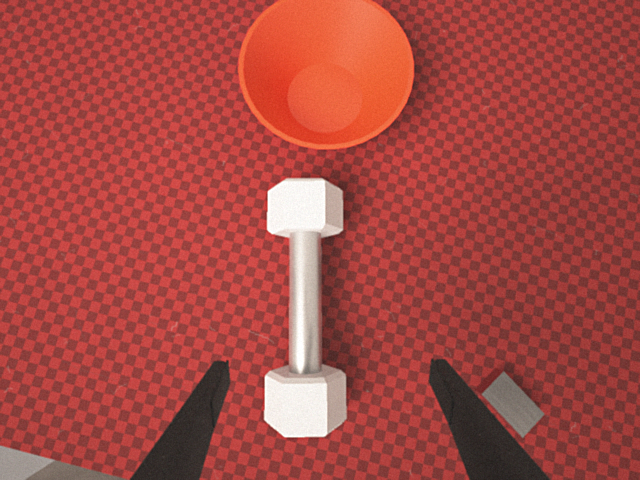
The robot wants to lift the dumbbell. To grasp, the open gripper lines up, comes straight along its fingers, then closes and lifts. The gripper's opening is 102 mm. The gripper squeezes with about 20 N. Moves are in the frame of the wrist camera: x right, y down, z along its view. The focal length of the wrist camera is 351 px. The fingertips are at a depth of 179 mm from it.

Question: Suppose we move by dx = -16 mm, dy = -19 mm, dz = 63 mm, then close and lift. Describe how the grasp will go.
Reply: The fingers miss it, and close on air.

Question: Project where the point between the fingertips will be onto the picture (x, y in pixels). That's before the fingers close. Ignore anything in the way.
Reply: [304, 308]

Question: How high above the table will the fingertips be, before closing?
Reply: 42 mm
